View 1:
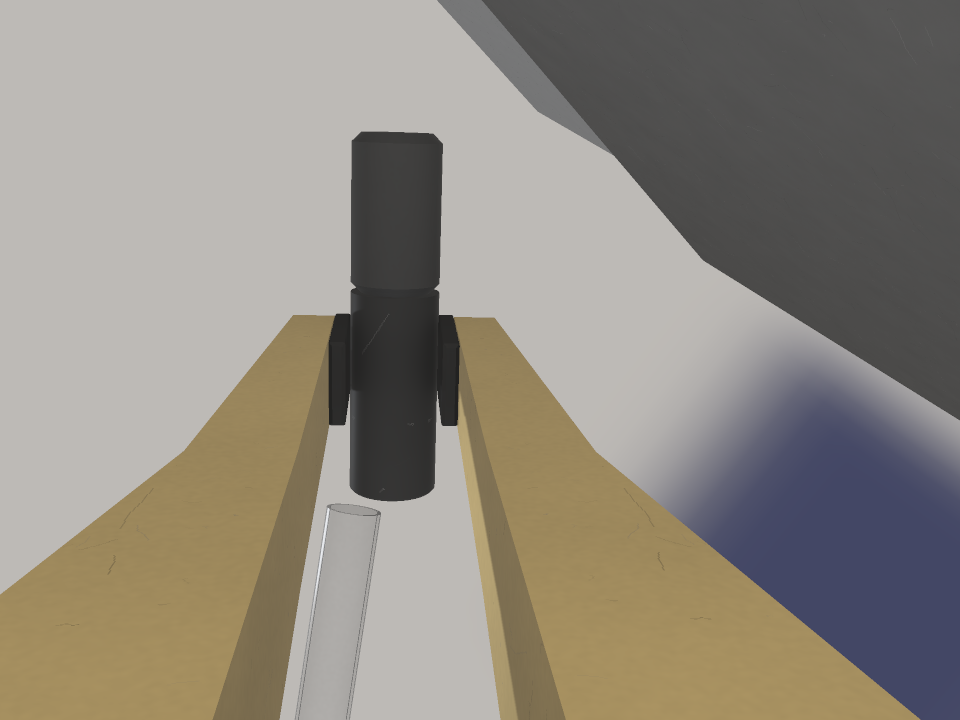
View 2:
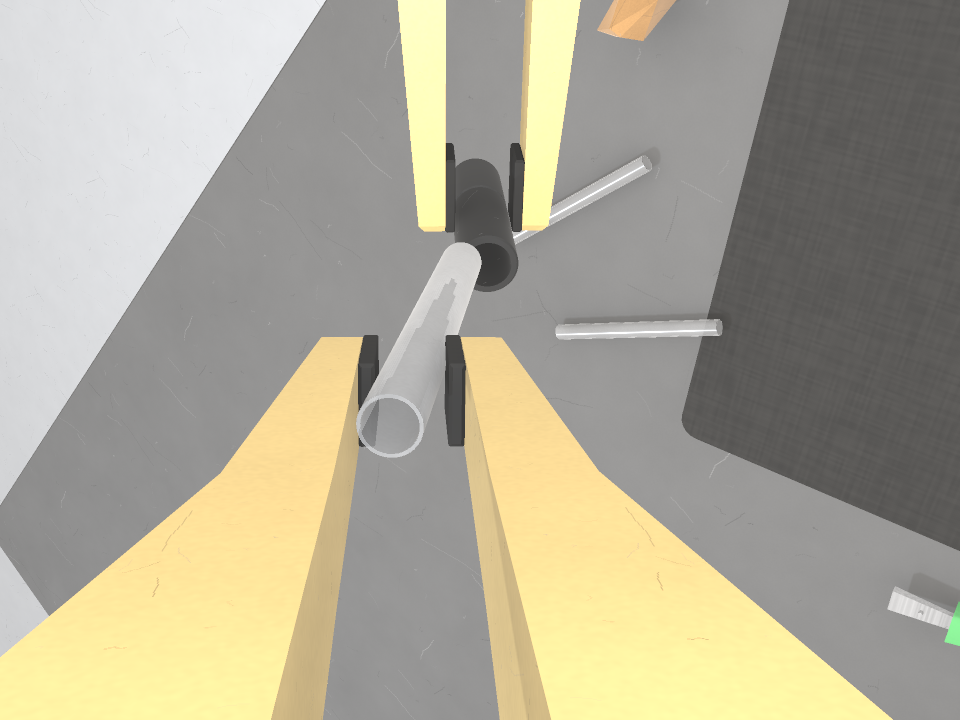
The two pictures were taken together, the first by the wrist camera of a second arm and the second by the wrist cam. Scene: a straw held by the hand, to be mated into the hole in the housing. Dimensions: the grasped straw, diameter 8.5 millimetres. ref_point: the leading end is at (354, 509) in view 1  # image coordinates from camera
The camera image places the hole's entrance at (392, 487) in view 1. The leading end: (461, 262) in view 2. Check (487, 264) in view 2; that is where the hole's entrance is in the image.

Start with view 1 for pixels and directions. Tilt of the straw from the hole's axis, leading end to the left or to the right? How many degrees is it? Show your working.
Leading end at (354, 509)
30 mm back along its center line: (325, 699)
If it were straight, that would be at (352, 684)
The difference has a component of 26.4 px to the left
At about 6.37 px/mm, that's 26.4 / 6.37 = 4.1 mm
Its tail end leans asin(4.1 / 30) = 8° that way, so its leading end points to the right
Answer: right, 8 degrees

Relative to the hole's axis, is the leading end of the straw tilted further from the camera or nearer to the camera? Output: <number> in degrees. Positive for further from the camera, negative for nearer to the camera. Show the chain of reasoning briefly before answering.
Leading end at (354, 509)
30 mm back along its center line: (325, 699)
If it were straight, that would be at (352, 684)
The difference has a component of 19.2 px nearer to the camera
At about 3.4 px/mm, that's 19.2 / 3.4 = 5.6 mm
Its tail end leans asin(5.6 / 30) = 11° that way, so its leading end points further from the camera
Answer: 11

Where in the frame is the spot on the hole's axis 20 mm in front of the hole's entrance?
(390, 604)

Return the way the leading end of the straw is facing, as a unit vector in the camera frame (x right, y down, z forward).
[0.15, -0.99, -0.02]

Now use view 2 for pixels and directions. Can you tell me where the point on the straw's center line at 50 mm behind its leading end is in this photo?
(433, 326)

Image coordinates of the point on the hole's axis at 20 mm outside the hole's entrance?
(494, 305)

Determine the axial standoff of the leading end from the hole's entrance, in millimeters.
3.0 mm

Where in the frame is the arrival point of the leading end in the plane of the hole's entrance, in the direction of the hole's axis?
(460, 256)

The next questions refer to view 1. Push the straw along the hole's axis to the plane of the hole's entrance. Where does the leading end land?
(354, 491)
